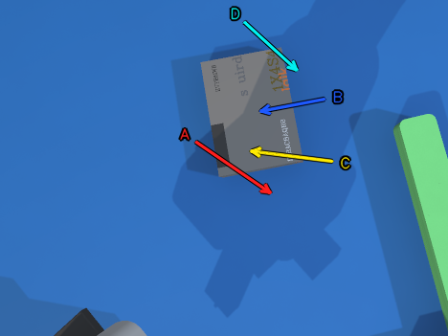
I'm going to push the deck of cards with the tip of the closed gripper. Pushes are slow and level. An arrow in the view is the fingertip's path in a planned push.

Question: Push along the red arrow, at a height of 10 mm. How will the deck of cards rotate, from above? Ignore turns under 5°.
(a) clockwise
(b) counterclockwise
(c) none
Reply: b

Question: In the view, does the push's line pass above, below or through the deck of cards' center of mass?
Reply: Below it

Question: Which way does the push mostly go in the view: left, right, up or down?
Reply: right

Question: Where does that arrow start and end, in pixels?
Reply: From (196, 142) to (269, 192)
